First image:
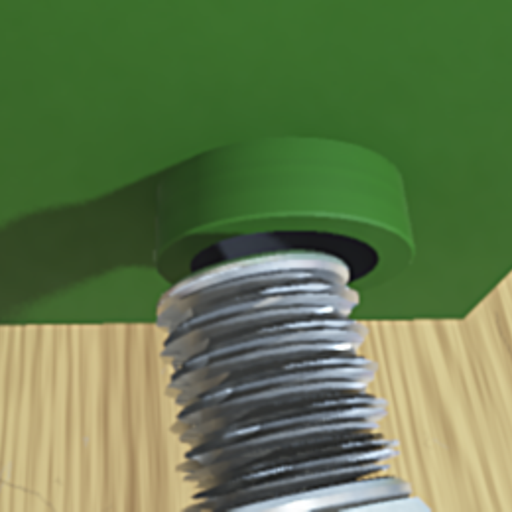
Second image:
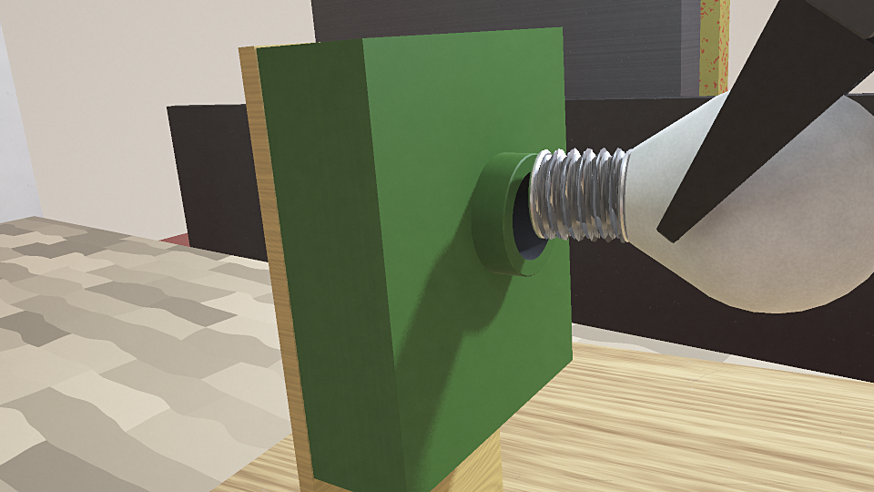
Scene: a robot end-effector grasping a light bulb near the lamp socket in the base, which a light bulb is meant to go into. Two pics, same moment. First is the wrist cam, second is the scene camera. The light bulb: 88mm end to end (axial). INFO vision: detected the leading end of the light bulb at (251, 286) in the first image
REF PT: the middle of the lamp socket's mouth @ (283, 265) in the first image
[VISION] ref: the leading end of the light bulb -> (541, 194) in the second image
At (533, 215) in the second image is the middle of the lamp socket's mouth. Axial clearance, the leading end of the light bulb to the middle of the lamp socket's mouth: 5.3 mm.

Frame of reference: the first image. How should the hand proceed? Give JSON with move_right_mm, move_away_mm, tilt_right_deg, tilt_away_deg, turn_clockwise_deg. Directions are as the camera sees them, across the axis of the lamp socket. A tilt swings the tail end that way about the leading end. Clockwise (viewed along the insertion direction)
{"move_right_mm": 4.5, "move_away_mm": 8.1, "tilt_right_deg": -9, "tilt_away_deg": -1, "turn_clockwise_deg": 0}
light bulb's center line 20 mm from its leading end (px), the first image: (288, 461)
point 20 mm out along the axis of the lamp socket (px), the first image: (295, 423)
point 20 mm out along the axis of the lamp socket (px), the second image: (597, 219)
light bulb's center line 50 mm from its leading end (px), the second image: (729, 197)
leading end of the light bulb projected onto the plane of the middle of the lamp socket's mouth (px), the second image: (524, 193)
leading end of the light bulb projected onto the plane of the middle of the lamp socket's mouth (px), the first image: (249, 246)
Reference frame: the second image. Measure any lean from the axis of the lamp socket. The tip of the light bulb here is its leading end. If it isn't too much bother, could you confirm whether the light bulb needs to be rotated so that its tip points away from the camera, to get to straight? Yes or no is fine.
Yes
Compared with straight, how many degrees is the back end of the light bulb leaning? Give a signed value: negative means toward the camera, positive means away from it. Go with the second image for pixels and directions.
+9°
